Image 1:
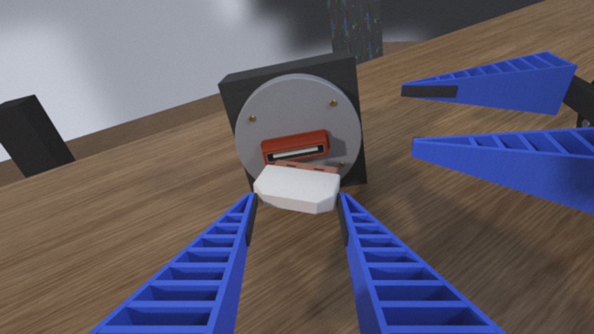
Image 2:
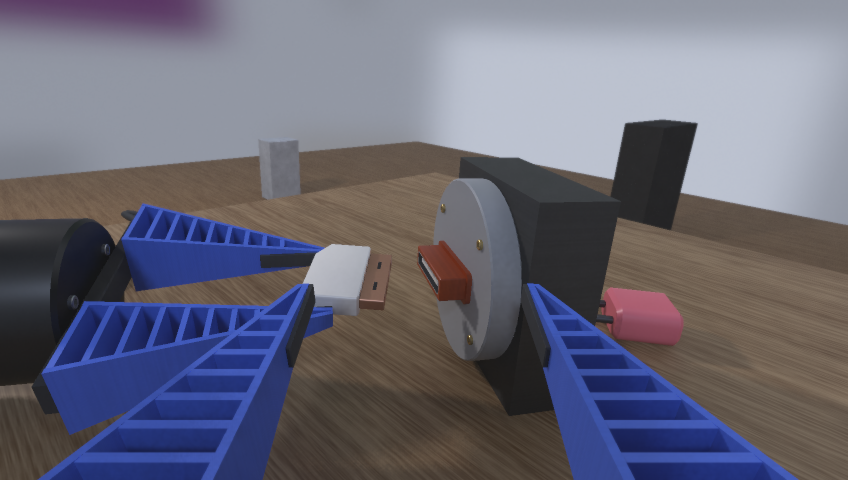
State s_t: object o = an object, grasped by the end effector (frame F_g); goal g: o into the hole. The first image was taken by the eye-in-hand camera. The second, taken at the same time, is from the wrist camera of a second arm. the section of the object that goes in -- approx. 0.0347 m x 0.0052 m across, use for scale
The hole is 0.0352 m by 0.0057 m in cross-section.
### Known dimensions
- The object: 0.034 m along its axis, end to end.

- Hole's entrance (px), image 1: (295, 153)
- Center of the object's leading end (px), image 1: (306, 167)
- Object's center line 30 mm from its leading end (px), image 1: (291, 198)
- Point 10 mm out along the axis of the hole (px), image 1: (295, 160)
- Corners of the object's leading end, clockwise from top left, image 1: (276, 159), (338, 167), (337, 175), (277, 167)
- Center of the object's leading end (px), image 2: (388, 280)
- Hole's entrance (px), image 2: (427, 271)
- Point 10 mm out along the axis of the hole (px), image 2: (406, 272)
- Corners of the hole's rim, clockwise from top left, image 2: (418, 251), (438, 282), (437, 294), (418, 262)
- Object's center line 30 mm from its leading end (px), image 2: (319, 275)
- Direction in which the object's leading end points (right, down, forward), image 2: [1.00, 0.07, -0.01]
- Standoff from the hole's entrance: 0.019 m
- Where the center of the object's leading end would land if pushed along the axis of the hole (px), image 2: (431, 278)
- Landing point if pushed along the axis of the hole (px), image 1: (305, 152)
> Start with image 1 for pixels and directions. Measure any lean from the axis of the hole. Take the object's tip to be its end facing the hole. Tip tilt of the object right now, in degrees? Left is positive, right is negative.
-15°
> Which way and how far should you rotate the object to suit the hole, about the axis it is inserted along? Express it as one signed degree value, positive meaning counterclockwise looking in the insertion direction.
+11°
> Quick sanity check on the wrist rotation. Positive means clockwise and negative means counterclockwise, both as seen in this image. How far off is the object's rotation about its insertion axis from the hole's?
11°
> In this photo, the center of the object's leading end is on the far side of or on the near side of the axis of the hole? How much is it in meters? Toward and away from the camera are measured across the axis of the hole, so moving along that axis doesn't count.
Near side, 0.001 m
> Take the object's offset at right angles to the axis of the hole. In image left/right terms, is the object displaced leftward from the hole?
No
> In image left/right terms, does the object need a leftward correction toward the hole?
Yes
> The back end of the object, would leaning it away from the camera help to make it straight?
No
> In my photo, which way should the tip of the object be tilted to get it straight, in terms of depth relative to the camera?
Away from the camera
